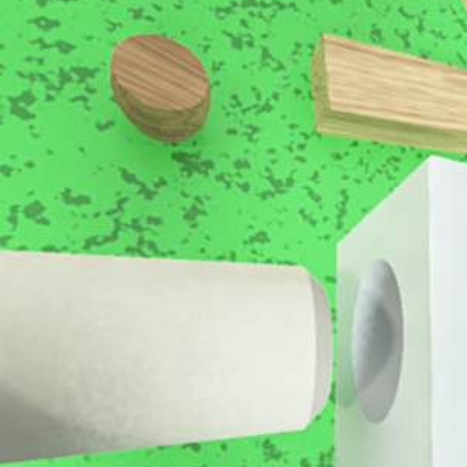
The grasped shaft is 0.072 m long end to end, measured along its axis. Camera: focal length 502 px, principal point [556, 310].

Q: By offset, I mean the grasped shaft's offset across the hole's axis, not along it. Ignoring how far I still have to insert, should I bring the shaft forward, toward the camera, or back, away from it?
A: I should bring it forward.
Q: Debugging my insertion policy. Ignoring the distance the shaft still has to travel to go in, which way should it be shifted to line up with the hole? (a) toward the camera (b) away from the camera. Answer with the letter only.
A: a
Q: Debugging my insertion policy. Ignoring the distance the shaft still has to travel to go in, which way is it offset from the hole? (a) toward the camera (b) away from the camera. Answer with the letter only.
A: b
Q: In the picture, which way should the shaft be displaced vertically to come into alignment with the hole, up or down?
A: Up
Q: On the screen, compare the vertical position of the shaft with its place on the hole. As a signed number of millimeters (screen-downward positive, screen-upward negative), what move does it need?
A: -0.7 mm
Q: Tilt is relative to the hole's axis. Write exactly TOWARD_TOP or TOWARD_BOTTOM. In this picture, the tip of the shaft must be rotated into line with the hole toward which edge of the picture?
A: TOWARD_BOTTOM
